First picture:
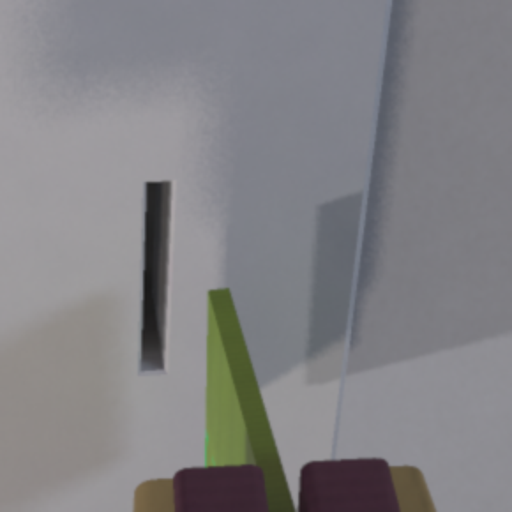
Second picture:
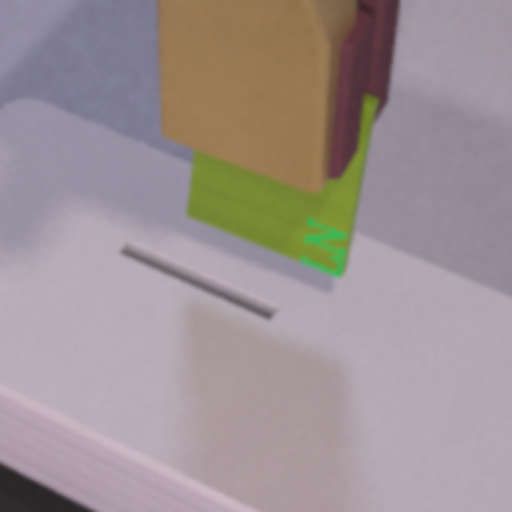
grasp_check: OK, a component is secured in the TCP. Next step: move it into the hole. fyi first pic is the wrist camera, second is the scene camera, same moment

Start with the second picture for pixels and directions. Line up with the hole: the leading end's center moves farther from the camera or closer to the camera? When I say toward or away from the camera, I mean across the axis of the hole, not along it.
Closer
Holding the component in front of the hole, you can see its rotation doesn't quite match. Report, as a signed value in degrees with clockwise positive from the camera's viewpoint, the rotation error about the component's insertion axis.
-2 degrees
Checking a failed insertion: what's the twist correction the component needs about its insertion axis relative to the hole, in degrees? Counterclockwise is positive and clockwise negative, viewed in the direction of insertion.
-2°
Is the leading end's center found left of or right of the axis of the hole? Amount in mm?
9.0 mm right
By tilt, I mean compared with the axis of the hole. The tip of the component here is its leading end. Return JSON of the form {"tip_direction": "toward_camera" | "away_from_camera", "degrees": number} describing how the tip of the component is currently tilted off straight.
{"tip_direction": "toward_camera", "degrees": 2}
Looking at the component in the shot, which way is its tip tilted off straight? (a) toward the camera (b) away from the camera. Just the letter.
a
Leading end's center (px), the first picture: (216, 380)
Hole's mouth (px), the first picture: (156, 282)
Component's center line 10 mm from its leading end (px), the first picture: (236, 456)
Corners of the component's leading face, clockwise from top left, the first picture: (207, 288), (228, 286), (223, 464), (204, 467)
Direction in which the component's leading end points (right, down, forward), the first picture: [-0.20, -0.45, 0.87]
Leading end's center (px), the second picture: (265, 243)
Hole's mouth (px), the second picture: (197, 278)
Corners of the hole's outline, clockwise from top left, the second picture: (128, 240), (278, 307), (269, 318), (119, 251)
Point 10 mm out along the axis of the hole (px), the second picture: (201, 230)
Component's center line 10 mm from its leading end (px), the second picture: (272, 192)
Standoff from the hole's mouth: 6.7 mm
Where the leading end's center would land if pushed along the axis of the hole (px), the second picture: (261, 275)
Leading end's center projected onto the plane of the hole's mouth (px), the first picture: (206, 334)
